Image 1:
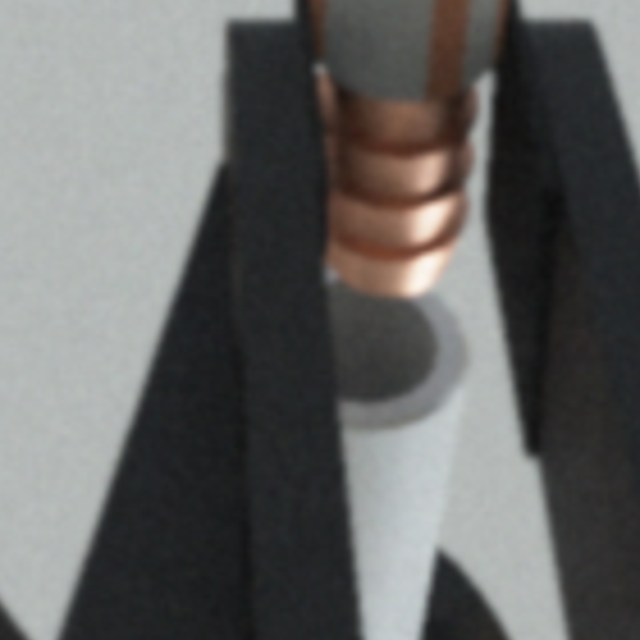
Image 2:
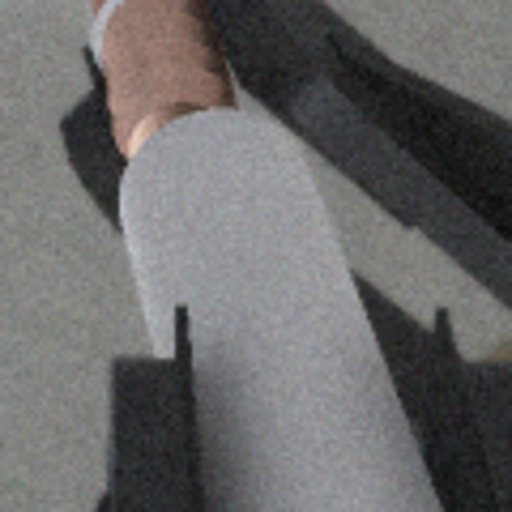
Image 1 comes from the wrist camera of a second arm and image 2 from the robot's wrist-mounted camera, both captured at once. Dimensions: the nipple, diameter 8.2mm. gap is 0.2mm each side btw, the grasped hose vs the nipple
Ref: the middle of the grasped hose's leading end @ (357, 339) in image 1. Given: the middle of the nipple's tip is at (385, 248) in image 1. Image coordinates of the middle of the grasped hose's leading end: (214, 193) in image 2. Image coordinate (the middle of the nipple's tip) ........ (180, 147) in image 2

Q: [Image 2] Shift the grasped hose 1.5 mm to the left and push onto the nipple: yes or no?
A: No. Tilt the grasped hose's rear end 3.3° to the left, pivoting on its leading end. Then make that move, and slide it straight on.
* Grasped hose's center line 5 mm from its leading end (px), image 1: (348, 403)
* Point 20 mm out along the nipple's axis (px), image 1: (366, 490)
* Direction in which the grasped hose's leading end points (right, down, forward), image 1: [0.05, -0.80, -0.59]
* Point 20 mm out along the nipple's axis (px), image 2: (211, 317)
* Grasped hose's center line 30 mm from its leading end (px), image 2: (304, 474)
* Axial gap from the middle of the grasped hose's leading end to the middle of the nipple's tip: 6.2 mm
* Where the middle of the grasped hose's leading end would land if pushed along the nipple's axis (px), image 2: (204, 144)
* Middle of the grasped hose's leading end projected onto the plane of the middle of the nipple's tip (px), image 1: (363, 261)

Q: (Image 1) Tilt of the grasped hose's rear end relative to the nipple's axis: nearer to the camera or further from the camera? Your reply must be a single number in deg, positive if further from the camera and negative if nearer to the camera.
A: -2.0
